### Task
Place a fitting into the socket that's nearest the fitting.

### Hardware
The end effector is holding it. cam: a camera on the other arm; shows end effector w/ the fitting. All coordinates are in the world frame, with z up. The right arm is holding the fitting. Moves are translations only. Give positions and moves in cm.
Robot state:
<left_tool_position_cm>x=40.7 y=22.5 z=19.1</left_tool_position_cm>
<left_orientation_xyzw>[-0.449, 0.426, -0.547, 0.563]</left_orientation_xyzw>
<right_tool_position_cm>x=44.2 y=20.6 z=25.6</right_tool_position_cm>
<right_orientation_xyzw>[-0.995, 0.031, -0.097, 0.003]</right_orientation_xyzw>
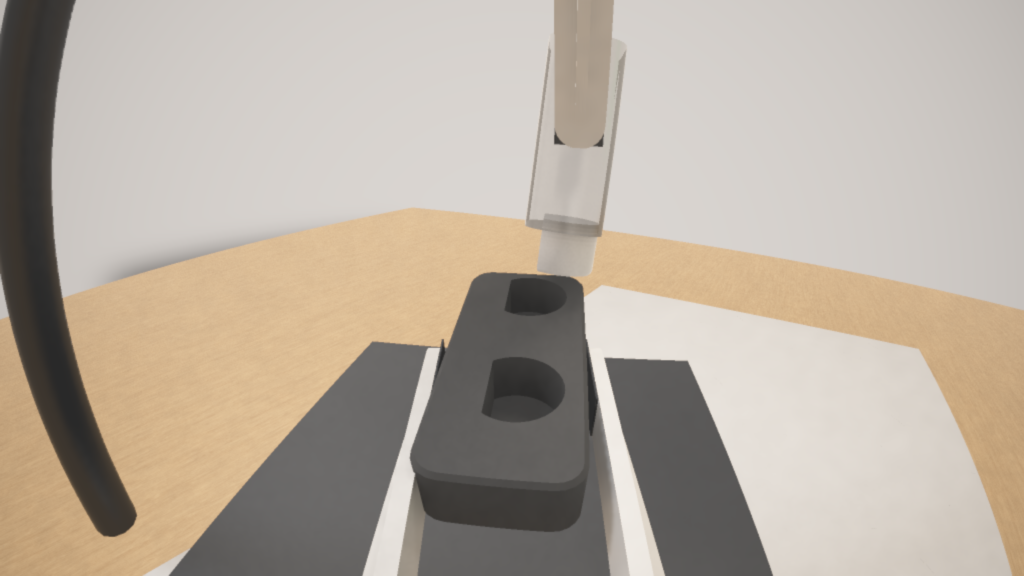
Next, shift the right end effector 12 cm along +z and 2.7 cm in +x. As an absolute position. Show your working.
Now at x=44.2 y=20.6 z=25.6
Move by x=2.7 y=0.0 z=12.0
x: 44.2 + 2.7 = 46.9
y: 20.6 + 0.0 = 20.6
z: 25.6 + 12.0 = 37.6
So: x=46.9 y=20.6 z=37.6
